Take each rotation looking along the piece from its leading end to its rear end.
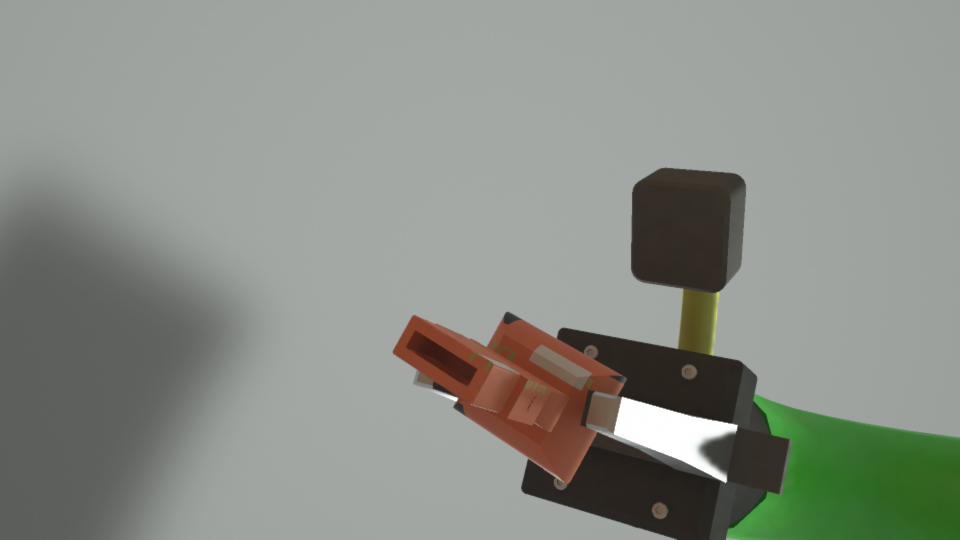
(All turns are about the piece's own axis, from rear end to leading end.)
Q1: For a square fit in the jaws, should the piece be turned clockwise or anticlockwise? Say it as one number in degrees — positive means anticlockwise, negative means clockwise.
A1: +17
